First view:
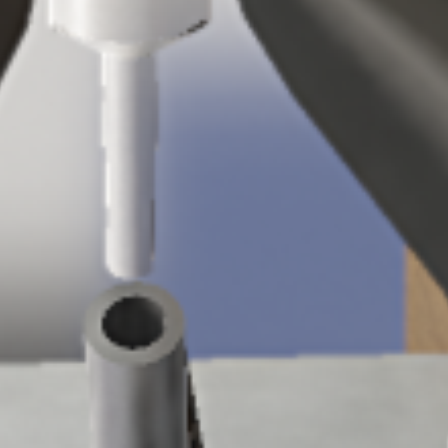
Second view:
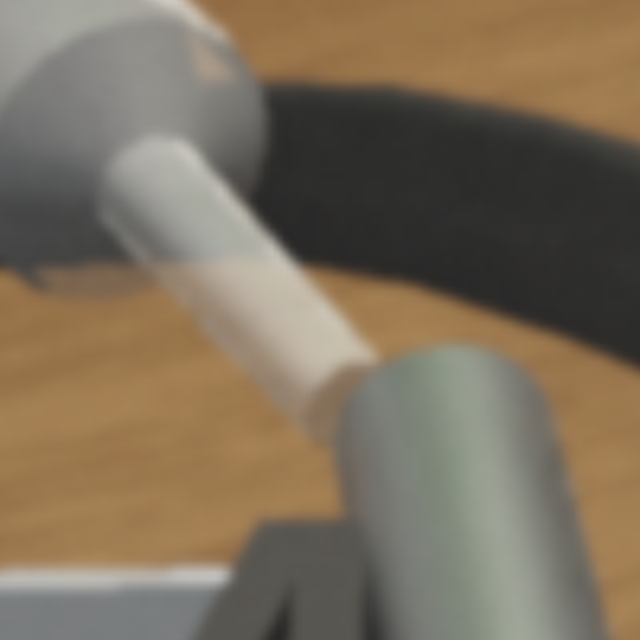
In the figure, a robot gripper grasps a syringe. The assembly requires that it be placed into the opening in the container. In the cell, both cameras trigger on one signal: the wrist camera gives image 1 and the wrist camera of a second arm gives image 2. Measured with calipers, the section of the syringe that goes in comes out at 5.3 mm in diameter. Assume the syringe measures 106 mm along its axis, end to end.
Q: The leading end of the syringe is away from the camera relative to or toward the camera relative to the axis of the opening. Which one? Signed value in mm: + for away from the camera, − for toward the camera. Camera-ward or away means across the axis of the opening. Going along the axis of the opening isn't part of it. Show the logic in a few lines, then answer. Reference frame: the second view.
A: The second view: tip at (349, 405), opening at (444, 440)
The first view: tip at (131, 268), opening at (134, 322)
Let g be the gap along the axis, d the offset away from the second view's camera, and s the offset to the right in the second view
s ≈ -3.7 mm
In the second view it looks 2.3 mm out along the axis: 0.59 g - 0.81 d - 0.02 s = 2.3
In the first view it looks 0.0 mm across the axis (right is positive): 0.98 d - 0.18 s = 0.0
Solving: g = 2.8 mm, d = -0.7 mm
=> -0.7

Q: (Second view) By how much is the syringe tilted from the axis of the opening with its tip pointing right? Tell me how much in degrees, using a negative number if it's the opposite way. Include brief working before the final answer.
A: Tip at (349, 405)
30 mm back along its center line: (74, 107)
If it were straight, that would be at (290, 58)
The difference has a component of 219.6 px left
At about 20.06 px/mm, that's 219.6 / 20.06 = 10.9 mm
Its rear end leans asin(10.9 / 30) = 21° that way, so its tip points right
=> 21
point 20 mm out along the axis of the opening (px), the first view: (125, 153)
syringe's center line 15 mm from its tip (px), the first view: (130, 111)
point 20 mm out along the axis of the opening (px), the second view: (392, 189)
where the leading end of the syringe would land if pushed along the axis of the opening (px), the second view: (356, 444)
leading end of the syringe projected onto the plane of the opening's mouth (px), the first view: (132, 290)
